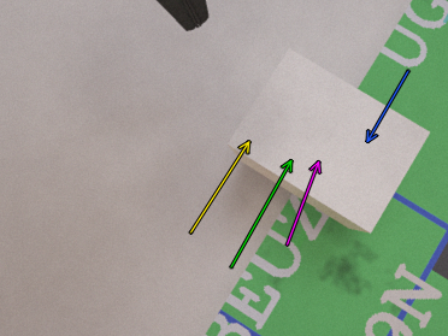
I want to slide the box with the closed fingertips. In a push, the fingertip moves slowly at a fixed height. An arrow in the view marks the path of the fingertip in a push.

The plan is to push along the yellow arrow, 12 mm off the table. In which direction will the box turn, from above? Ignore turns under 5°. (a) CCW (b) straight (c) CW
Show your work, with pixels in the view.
The push goes from (190, 232) to (248, 142).
In the view, it goes mostly up.
The center of mass is at (322, 148). Projected to the push's height, it's at (319, 153).
The push's line passes left of the center of mass.
Pushing up, left of the center of mass, turns it clockwise.
Answer: c
